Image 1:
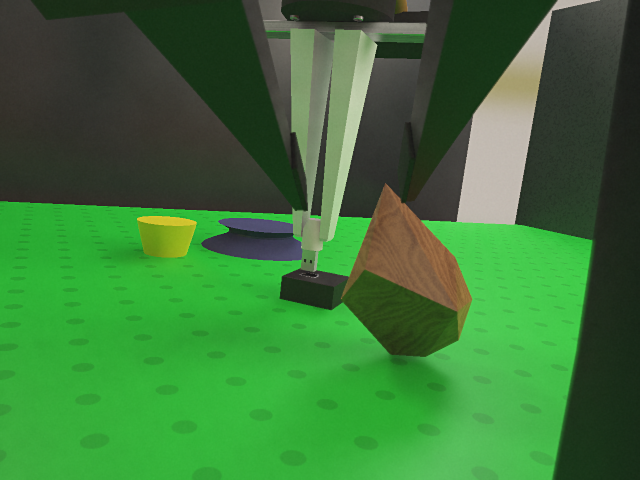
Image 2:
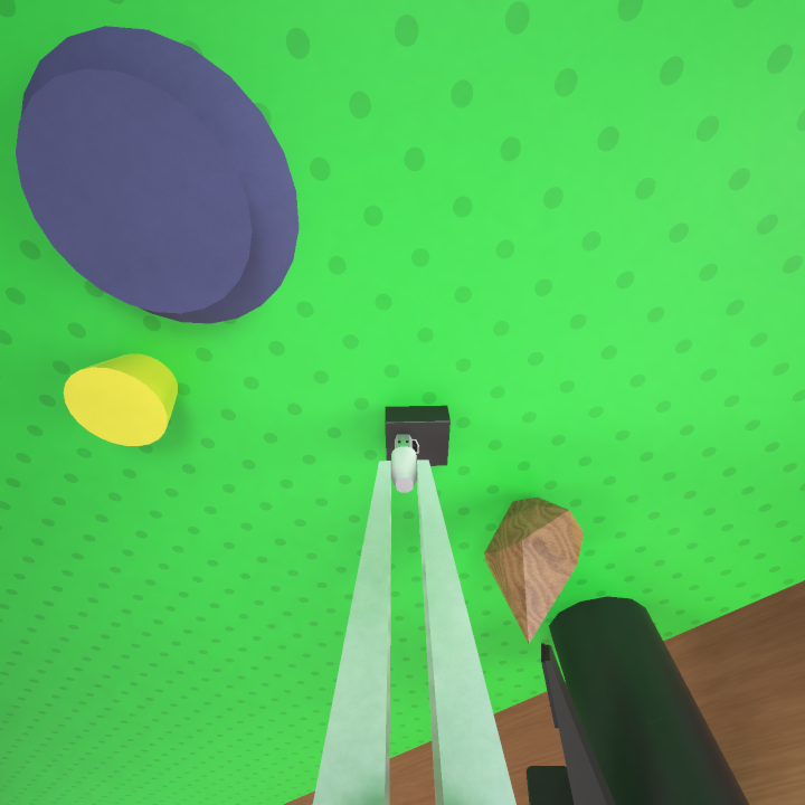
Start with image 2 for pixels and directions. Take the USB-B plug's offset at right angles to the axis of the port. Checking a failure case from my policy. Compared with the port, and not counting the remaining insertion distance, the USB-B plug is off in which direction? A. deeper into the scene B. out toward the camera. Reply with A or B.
B
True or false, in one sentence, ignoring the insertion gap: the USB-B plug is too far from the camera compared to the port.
False, it is not too far from the camera.
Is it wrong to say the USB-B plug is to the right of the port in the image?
Yes
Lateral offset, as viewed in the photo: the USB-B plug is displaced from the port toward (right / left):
Left
